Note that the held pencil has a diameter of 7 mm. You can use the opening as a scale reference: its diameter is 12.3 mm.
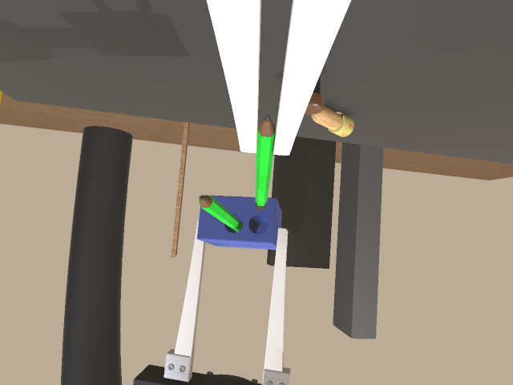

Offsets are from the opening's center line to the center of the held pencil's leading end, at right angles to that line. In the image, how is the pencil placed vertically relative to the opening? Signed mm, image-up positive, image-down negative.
+11.5 mm
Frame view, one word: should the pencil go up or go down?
down
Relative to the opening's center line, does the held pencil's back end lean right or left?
Right
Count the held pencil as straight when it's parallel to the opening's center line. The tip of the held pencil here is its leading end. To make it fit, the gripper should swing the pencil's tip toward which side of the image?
Right
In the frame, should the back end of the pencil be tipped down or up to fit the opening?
down
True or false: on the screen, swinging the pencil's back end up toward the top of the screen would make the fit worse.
True
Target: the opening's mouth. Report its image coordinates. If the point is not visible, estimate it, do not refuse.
(258, 224)
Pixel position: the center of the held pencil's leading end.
(260, 206)
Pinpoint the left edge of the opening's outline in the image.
(248, 224)
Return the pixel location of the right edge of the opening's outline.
(268, 224)
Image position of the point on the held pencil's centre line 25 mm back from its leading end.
(261, 193)
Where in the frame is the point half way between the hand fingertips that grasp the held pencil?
(265, 150)
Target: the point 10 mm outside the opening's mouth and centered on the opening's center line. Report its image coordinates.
(256, 221)
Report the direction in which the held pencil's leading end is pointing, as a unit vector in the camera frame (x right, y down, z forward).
[-0.03, 0.31, 0.95]
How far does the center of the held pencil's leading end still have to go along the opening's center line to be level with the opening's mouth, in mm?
Unclear from nearly end-on: about 0 to 9 mm. A look from the side would settle it.
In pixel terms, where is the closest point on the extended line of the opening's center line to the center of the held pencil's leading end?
(258, 224)
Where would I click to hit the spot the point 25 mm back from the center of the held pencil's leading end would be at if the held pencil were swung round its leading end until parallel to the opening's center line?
(255, 197)
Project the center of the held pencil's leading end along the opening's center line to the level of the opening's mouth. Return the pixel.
(261, 206)
